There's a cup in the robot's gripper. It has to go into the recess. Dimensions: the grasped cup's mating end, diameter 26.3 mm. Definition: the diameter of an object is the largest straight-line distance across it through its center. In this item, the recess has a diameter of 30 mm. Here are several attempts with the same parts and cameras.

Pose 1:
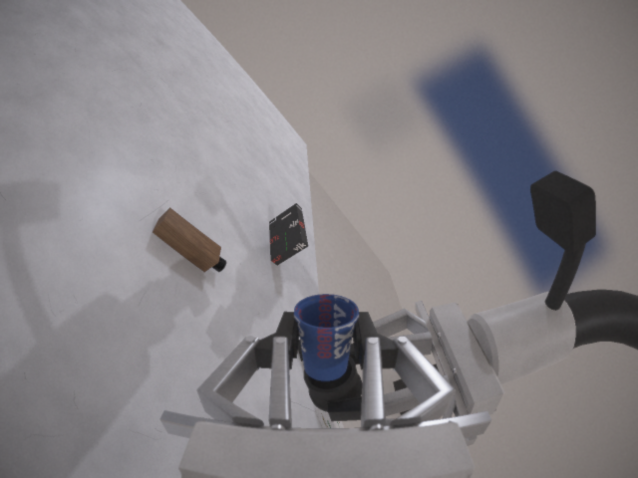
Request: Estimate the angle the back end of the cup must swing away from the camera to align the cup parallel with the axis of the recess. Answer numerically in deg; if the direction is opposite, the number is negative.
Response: -5

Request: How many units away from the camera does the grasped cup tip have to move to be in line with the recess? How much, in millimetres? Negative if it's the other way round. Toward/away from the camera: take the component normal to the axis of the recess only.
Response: 5.4
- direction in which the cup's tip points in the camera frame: [0.00, 0.95, 0.32]

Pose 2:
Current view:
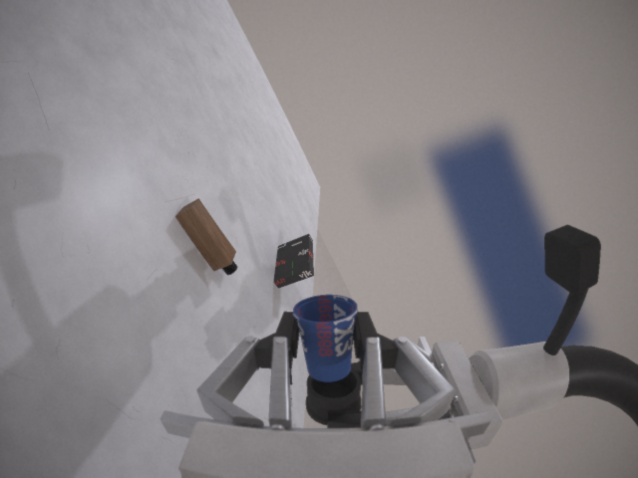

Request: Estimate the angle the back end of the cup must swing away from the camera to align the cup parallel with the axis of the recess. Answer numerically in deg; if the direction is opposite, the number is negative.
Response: -4

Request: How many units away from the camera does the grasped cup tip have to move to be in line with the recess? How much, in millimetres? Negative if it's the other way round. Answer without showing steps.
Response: 4.0
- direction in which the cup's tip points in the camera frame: [0.07, 0.97, 0.22]

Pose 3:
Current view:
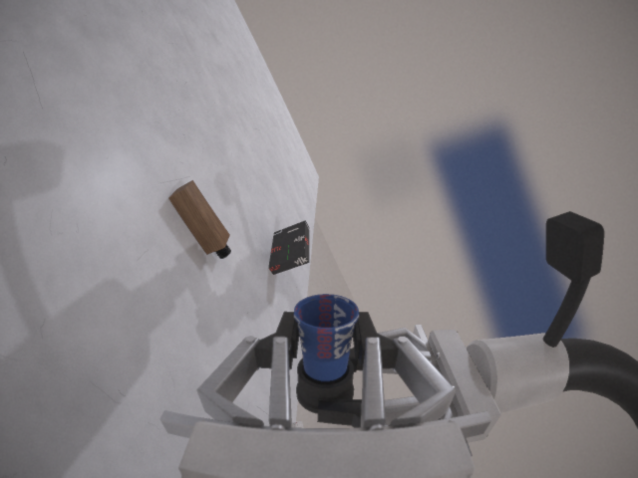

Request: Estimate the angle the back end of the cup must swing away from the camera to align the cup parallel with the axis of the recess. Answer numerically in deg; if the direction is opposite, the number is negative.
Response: 0

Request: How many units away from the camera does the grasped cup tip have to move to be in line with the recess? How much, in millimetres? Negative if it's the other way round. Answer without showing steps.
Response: 0.4
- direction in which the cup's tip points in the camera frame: [0.00, 0.95, 0.32]

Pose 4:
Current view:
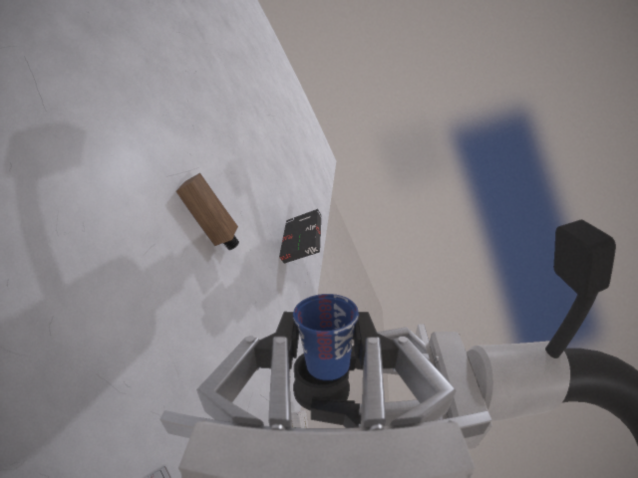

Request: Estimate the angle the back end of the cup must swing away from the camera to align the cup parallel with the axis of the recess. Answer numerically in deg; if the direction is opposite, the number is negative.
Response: 0

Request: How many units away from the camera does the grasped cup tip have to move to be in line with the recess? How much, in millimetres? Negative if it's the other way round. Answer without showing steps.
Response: 0.8
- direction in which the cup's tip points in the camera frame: [0.05, 0.92, 0.38]

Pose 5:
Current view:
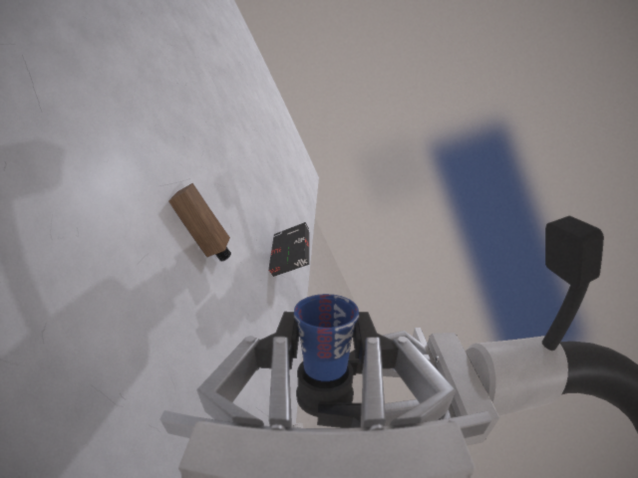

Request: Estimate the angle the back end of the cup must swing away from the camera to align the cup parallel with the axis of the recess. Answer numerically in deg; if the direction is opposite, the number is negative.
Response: 0

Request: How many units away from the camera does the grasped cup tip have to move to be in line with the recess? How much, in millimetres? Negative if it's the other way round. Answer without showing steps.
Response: 0.0
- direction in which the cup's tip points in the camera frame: [0.00, 0.95, 0.32]

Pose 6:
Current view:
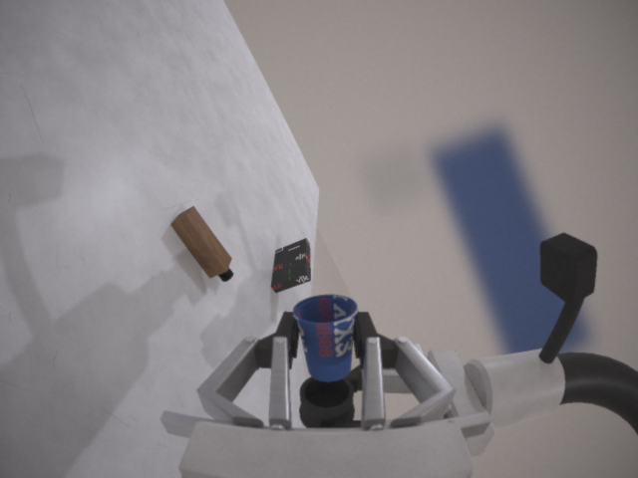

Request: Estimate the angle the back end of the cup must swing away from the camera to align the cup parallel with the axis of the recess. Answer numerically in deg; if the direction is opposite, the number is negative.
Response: -3

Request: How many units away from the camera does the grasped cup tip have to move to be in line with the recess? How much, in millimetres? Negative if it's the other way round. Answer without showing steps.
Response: 0.7
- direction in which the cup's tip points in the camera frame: [0.07, 0.97, 0.23]

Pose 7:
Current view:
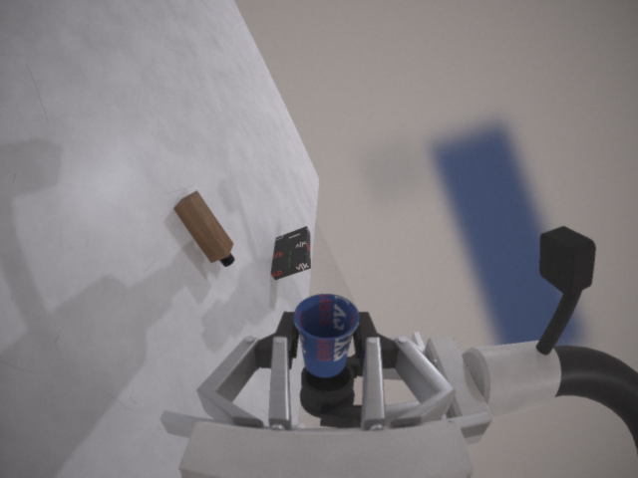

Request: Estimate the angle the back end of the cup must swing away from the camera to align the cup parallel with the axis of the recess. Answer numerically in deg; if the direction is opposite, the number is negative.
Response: 12

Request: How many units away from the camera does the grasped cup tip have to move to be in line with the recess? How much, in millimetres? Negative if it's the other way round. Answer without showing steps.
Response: -0.6
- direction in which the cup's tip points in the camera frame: [-0.01, 0.86, 0.51]

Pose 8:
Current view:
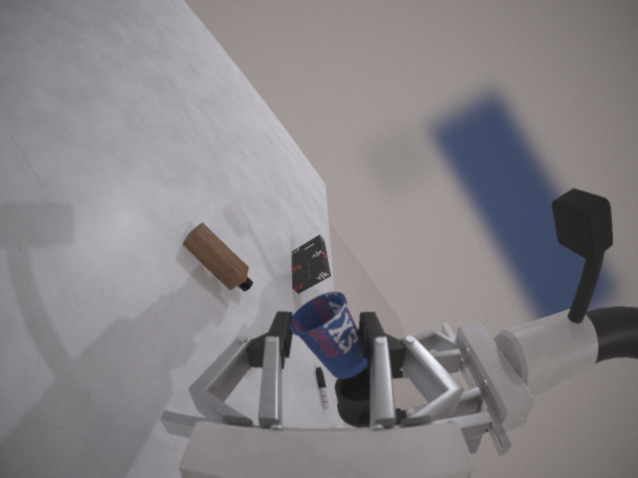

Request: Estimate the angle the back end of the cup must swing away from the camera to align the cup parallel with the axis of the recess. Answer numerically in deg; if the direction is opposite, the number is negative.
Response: -2
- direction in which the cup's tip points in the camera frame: [0.48, 0.84, 0.25]
